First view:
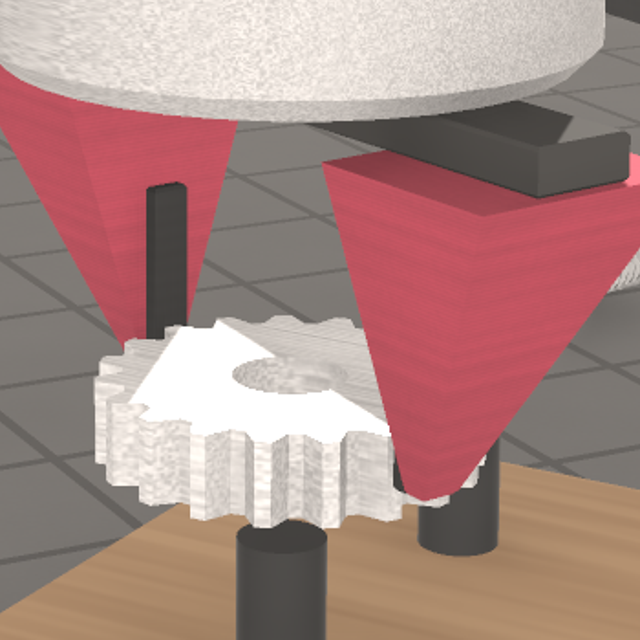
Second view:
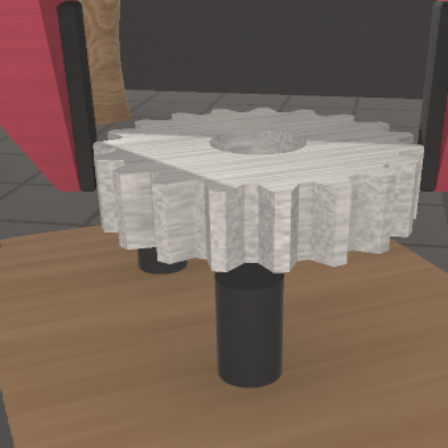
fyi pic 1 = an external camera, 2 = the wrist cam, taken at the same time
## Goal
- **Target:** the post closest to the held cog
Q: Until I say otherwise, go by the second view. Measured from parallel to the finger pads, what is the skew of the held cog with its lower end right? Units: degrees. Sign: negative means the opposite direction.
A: 0
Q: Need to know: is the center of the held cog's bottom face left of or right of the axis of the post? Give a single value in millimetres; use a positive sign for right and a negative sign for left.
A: 2
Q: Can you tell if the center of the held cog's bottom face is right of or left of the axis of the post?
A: Right
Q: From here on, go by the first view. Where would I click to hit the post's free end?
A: [281, 536]
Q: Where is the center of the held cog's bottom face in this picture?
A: [289, 455]
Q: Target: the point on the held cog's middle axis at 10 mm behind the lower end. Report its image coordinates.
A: [289, 382]
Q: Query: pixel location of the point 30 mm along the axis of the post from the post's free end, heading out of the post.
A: [283, 318]
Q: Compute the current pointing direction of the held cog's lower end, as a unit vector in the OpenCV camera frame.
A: [0.00, 0.98, 0.18]
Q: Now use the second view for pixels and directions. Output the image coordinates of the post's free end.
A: [249, 275]
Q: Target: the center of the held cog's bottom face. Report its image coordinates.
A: [258, 210]
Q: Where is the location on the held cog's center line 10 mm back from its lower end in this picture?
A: [258, 148]
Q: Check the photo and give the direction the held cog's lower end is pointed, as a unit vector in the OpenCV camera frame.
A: [0.00, 0.86, 0.51]
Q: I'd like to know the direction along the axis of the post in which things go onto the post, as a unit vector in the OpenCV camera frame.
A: [0.00, 0.86, 0.51]
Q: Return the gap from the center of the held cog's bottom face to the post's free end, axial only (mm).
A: 12 mm
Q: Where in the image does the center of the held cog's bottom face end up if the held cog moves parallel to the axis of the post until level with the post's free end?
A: [258, 275]
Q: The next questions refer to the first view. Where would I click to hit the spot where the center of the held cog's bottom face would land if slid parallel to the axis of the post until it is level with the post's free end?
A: [288, 539]
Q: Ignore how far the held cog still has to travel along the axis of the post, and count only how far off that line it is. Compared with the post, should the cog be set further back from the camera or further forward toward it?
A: Further back
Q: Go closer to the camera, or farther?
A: Farther.
